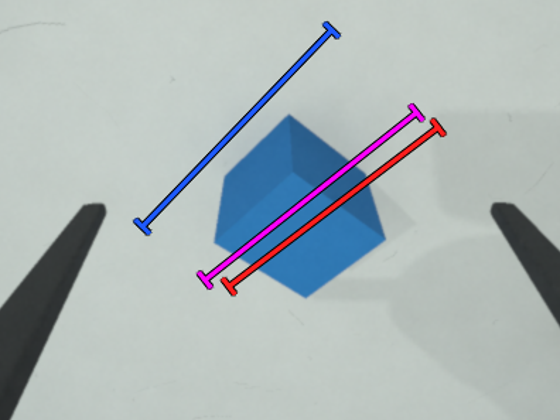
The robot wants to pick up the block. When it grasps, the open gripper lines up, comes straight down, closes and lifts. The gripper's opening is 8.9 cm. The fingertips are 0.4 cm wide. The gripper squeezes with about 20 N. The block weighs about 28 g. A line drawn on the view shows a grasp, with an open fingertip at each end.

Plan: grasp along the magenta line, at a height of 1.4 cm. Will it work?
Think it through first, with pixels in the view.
Open fingertips: (204, 280) and (416, 112)
Way in: clear.
The fingers overlap it by 1.5 cm from their tips.
Width at the pads: 3.1 cm
Once gripped, the pads press on it head-on.
Weight: about 28 g
Center of mass: (297, 204), 0.1 cm horizontally from the middle of where it's gripped
The pads can hold that.
Answer: Yes.
